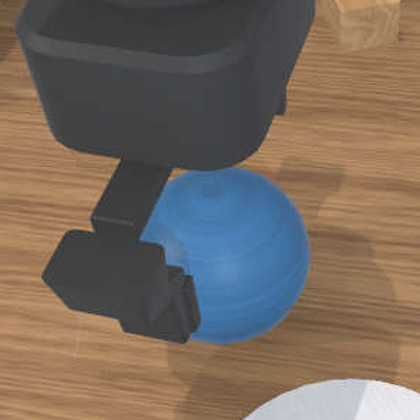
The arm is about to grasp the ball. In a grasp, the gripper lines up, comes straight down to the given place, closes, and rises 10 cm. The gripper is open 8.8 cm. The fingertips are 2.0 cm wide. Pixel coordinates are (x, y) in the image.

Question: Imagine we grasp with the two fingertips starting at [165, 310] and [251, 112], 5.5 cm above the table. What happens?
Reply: It slips out of the fingers as they lift.
